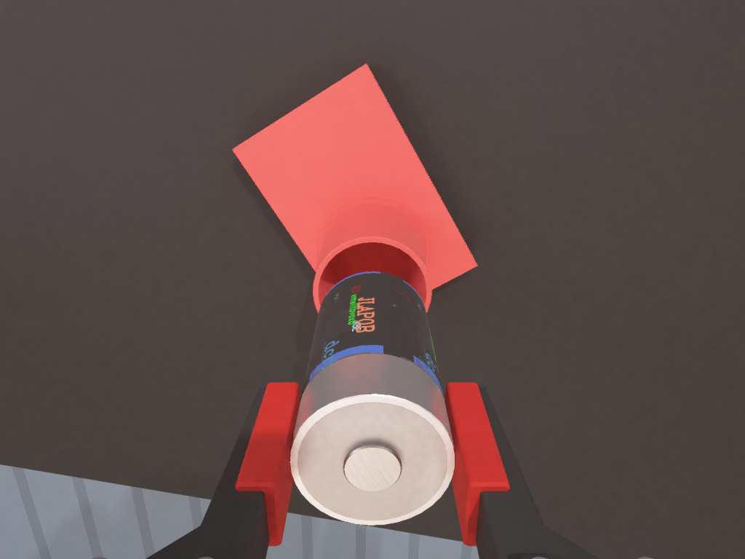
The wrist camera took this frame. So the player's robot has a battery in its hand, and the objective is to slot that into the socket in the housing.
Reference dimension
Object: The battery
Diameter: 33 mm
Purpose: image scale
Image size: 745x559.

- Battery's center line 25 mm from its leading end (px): (372, 366)
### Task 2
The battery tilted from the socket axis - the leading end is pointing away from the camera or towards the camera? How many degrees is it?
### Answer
0 degrees
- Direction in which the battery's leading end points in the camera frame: [0.00, -0.39, 0.92]
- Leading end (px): (372, 321)
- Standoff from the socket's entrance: 15.7 mm
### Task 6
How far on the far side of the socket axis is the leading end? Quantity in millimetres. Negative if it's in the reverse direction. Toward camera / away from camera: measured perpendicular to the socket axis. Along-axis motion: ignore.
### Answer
+2.1
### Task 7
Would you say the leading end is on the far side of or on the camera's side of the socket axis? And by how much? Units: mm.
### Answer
2.1 mm to the far side
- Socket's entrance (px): (372, 293)
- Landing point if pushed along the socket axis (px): (372, 299)
